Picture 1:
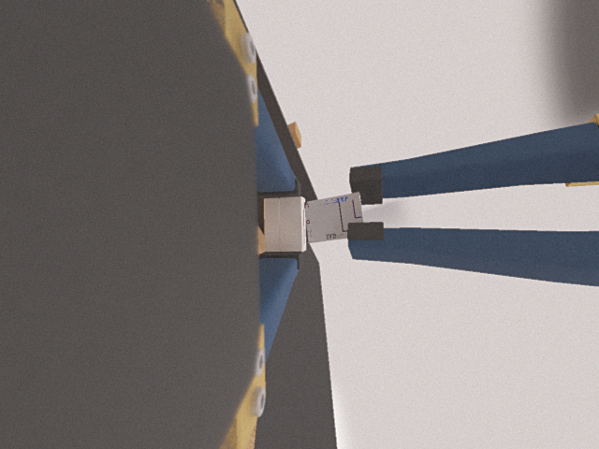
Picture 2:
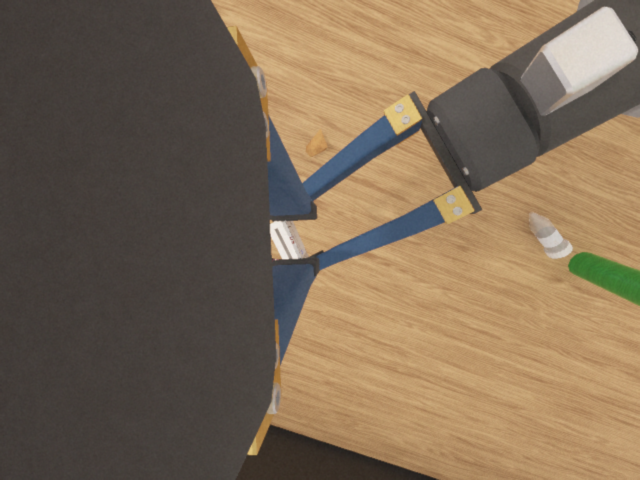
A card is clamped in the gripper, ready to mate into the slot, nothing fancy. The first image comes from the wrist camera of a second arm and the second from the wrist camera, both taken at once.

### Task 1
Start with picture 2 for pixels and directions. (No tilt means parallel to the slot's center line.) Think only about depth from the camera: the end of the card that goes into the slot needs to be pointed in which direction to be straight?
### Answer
Toward the camera

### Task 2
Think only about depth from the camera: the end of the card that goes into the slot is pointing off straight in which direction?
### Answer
Away from the camera

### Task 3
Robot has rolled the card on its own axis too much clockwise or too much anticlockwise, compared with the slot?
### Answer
clockwise

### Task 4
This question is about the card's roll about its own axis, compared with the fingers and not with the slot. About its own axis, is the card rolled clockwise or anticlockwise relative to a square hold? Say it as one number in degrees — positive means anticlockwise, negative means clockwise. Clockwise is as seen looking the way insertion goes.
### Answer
21

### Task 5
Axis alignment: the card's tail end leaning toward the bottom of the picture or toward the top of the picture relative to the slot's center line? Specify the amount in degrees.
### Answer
Down, 4 degrees

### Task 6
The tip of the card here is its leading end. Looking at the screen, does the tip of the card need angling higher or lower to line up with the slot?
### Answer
Lower

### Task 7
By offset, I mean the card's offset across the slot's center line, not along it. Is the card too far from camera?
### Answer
No

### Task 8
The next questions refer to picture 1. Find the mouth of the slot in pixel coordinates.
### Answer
[303, 224]

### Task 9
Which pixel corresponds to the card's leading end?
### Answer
[306, 222]

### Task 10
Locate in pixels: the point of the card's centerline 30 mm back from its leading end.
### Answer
[358, 214]

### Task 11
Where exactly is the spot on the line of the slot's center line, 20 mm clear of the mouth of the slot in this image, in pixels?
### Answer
[335, 223]

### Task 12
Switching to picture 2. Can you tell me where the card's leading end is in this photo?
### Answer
[297, 235]

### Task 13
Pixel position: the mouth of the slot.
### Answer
[283, 243]

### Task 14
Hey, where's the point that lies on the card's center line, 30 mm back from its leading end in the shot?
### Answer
[292, 240]

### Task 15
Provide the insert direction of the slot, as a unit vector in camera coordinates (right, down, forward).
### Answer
[0.20, -0.06, 0.98]

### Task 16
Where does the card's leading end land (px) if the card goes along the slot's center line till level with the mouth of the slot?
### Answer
[299, 235]

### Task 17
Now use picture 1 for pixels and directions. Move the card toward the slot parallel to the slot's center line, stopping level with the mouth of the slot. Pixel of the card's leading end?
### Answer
[299, 223]

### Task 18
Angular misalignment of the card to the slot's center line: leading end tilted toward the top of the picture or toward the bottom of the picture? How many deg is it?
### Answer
Down, 7 degrees

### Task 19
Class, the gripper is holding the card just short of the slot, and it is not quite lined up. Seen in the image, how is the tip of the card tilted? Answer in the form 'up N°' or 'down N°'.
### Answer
down 7°
